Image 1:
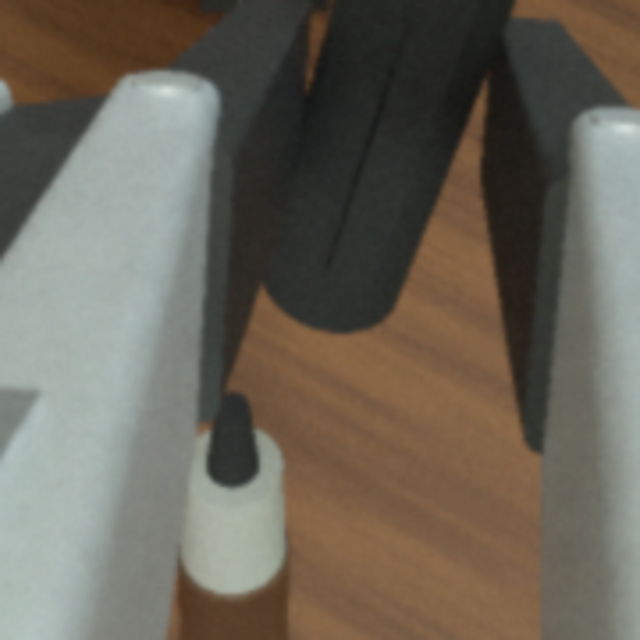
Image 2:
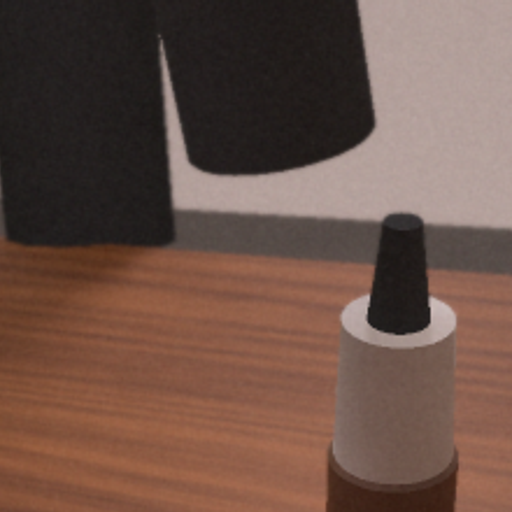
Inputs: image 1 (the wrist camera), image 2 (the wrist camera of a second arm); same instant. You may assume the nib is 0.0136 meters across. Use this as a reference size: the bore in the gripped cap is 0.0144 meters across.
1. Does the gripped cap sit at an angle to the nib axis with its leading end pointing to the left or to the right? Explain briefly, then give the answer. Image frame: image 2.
Leading end at [281, 142]
10 mm back along its center line: [260, 29]
If it were straight, that would be at [280, 31]
The difference has a component of 20.3 px to the left
At about 11.4 px/mm, that's 20.3 / 11.4 = 1.8 mm
Its tail end leans asin(1.8 / 10) = 10° that way, so its leading end points to the right
Answer: Right
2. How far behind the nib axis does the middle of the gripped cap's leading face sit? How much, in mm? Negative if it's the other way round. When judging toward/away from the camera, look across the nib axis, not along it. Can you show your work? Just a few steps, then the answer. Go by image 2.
Image 2: leading end at [281, 142], nib at [403, 221]
Image 1: leading end at [329, 275], nib at [232, 405]
Let g be the gap along the axis, d the offset away from image 2's camera, and s the offset to the right in image 2
s ≈ -11.8 mm
In image 2 it looks 6.6 mm out along the axis: 0.9 g + 0.43 d + 0.02 s = 6.6
In image 1 it looks 14.6 mm out along the axis: 0.64 g - 0.77 d + 0.01 s = 14.6
Solving: g = 12.0 mm, d = -9.2 mm
Answer: -9.2
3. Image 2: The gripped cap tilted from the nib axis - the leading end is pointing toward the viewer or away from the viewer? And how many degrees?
Toward, 6°
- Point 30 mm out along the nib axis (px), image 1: [231, 218]
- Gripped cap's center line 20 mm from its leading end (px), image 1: [368, 161]
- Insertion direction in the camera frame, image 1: [-0.05, 0.84, 0.55]
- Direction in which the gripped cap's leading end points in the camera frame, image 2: [0.17, 0.81, 0.56]
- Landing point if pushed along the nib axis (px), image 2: [283, 261]
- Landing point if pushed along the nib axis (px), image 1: [326, 343]
